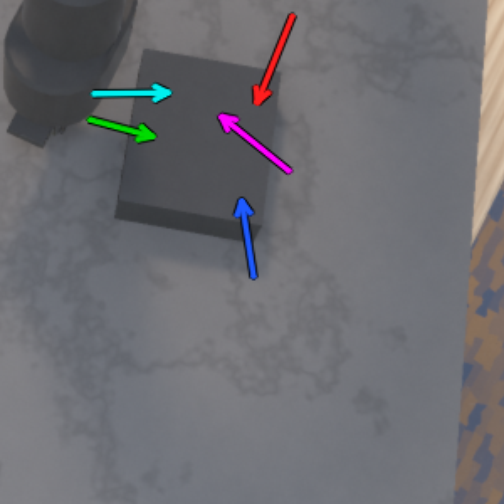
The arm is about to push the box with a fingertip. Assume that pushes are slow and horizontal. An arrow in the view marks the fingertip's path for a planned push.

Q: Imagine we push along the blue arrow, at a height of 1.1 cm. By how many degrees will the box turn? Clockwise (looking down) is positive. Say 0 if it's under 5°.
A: -13
